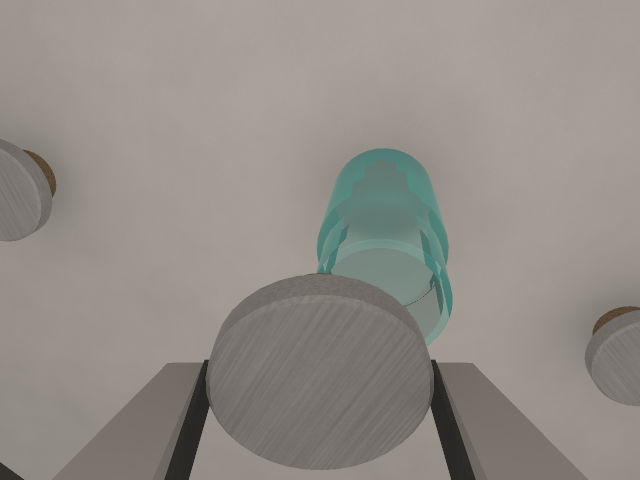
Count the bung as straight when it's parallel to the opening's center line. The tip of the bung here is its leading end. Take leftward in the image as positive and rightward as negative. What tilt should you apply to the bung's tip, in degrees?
-7°

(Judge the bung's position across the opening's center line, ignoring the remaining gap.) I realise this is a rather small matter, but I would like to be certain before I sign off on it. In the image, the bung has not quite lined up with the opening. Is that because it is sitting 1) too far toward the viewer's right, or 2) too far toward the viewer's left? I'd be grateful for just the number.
2

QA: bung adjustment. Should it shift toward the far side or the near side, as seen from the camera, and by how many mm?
Far side, 0.6 mm

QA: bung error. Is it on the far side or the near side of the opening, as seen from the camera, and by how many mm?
Near side, 0.6 mm

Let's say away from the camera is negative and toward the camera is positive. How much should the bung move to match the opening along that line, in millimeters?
-0.6 mm
